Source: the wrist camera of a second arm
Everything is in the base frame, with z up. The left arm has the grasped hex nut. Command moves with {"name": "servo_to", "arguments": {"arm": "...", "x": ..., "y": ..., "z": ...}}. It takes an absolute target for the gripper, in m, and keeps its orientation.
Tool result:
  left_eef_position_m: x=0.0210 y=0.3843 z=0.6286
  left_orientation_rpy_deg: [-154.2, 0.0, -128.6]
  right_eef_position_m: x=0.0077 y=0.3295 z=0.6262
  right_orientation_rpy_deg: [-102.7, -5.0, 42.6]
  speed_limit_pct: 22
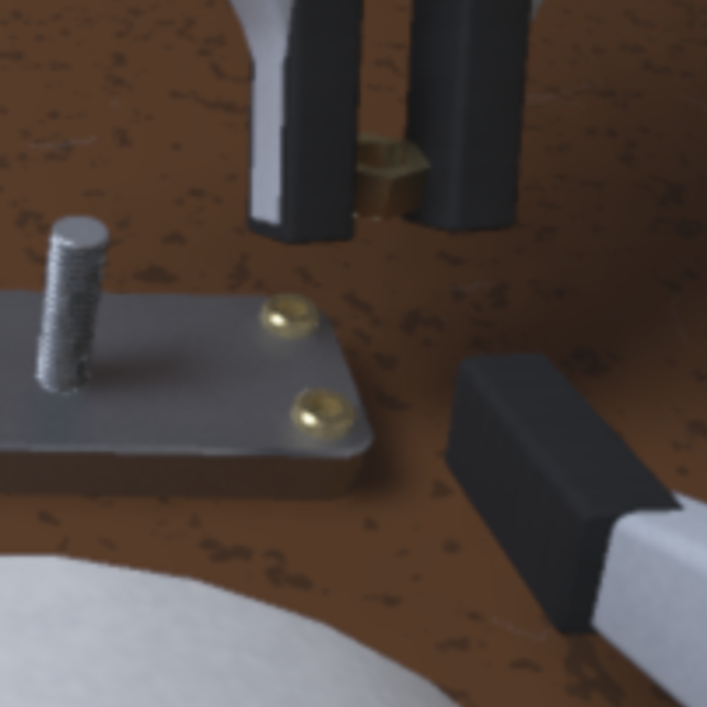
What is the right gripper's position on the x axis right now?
0.0077 m
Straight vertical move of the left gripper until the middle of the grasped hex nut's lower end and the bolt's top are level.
{"name": "servo_to", "arguments": {"arm": "left", "x": 0.0210, "y": 0.3843, "z": 0.6280}}
